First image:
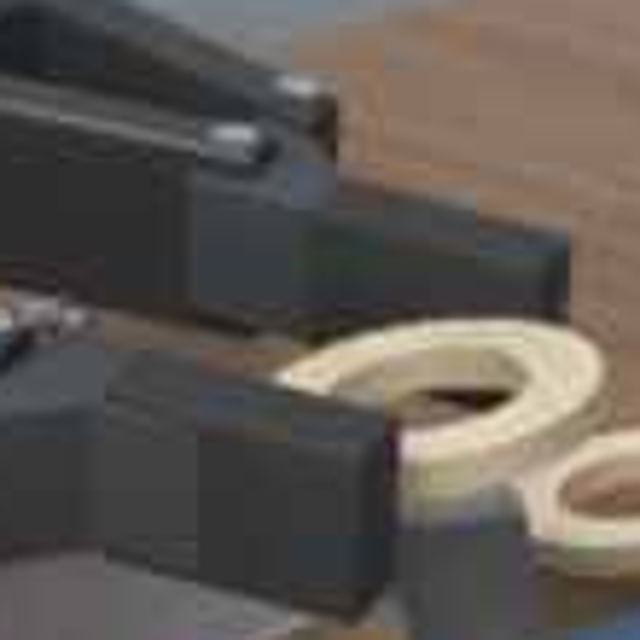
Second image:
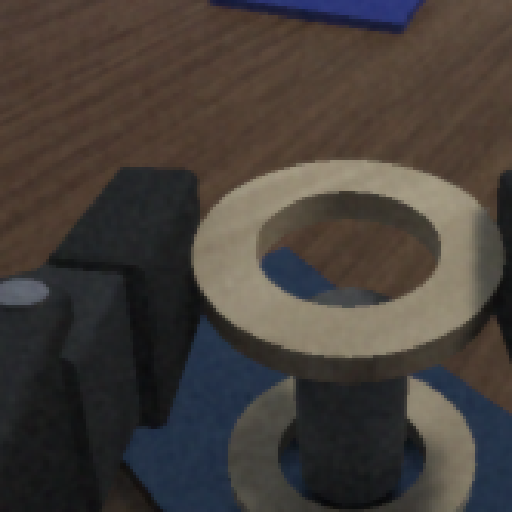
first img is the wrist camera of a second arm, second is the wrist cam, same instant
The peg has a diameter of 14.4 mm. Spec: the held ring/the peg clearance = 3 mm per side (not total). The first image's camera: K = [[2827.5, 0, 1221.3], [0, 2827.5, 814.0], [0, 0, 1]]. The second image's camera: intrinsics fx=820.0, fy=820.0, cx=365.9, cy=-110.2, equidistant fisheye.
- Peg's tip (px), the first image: (449, 499)
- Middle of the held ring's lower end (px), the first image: (435, 428)
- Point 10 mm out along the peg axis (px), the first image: (429, 409)
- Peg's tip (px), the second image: (351, 320)
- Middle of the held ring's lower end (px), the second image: (348, 273)
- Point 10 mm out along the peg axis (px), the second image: (351, 258)
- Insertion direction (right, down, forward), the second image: [-0.01, 0.97, 0.26]
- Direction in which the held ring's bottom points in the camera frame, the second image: [-0.01, 0.97, 0.26]
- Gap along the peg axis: 7.7 mm
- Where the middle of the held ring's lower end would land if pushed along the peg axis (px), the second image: (348, 320)
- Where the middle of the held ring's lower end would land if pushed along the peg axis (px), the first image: (450, 498)
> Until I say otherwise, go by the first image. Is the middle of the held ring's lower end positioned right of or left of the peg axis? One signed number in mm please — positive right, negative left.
0.1
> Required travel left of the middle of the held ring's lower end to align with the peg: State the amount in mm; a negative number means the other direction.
0.1
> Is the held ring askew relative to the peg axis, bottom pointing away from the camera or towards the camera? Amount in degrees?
0°
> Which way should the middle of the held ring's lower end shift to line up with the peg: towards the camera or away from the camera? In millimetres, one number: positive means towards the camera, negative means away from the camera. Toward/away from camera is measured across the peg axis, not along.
0.3
